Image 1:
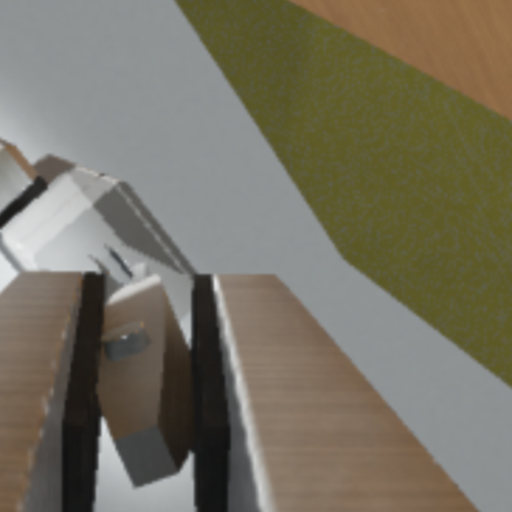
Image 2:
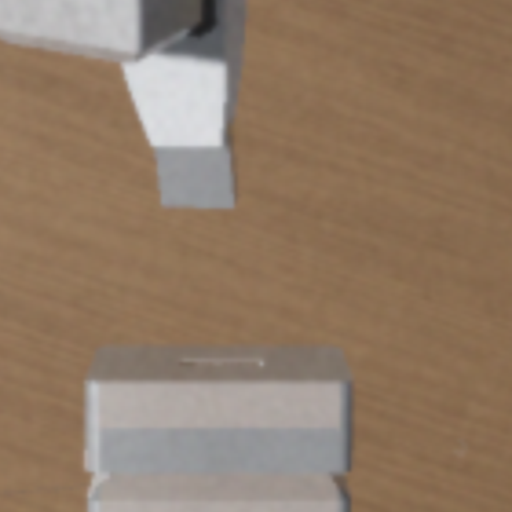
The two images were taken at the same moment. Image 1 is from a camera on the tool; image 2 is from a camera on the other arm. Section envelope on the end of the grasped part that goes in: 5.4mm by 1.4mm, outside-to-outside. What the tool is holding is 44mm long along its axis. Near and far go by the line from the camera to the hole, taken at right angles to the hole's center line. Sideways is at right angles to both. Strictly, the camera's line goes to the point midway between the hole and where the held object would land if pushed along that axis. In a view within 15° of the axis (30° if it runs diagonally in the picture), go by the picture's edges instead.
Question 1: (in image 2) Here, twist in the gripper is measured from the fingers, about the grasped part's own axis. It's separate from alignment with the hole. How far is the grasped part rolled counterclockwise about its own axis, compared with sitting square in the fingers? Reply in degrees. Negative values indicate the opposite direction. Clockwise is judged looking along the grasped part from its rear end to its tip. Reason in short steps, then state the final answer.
Across its tip, its midline runs from (164, 202) to (236, 204)
Square in the fingers, that would run from (171, 196) to (230, 210)
So it's rolled about 23° counterclockwise
Final answer: 23

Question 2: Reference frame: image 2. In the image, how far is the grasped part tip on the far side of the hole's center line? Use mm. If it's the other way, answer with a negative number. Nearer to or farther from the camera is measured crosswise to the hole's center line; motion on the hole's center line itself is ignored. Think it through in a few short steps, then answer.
Image 2: tip at (200, 203), hole at (219, 363)
Image 1: tip at (148, 284), hole at (123, 275)
Let g be the gap along the axis, d the offset away from image 2's camera, and s the offset to the right in image 2
s ≈ -1.4 mm
In image 2 it looks 11.5 mm out along the axis: 0.98 g + 0.18 d = 11.5
In image 1 it looks -0.5 mm across the axis (down is positive): -0.94 d + 0.34 s = -0.5
Solving: g = 11.7 mm, d = 0.0 mm
Final answer: 0.0

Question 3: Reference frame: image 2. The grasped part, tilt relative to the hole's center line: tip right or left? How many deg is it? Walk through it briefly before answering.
Tip at (200, 203)
10 mm back along its center line: (187, 75)
If it were straight, that would be at (200, 65)
The difference has a component of 12.7 px left
At about 14.23 px/mm, that's 12.7 / 14.23 = 0.9 mm
Its rear end leans asin(0.9 / 10) = 5° that way, so its tip points right
Final answer: Right, 5 degrees

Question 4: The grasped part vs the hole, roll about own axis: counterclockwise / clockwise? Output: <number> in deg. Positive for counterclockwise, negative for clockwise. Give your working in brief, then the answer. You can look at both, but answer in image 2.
Across its tip, its midline runs from (164, 202) to (236, 204)
Matched to the hole, that would run from (163, 206) to (237, 200)
So it's rolled about 15° clockwise
Final answer: -15

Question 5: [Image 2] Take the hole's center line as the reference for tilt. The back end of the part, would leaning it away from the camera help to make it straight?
Yes

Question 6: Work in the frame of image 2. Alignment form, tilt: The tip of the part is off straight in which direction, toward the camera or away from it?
The tip is off straight by 20° away from the camera.

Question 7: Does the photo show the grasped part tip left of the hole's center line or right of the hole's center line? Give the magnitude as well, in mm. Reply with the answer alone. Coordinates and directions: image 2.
Left, 1.4 mm

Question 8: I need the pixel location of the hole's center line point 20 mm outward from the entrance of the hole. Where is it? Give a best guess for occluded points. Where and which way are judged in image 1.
(180, 308)

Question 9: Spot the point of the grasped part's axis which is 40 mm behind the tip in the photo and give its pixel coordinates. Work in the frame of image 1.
(145, 438)

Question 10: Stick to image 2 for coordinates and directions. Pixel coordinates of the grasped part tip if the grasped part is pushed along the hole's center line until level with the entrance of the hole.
(200, 363)

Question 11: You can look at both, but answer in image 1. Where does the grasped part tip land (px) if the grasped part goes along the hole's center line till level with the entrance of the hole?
(117, 266)

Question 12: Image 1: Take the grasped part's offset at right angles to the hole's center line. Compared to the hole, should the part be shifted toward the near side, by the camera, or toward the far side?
Toward the far side, 1.3 mm.
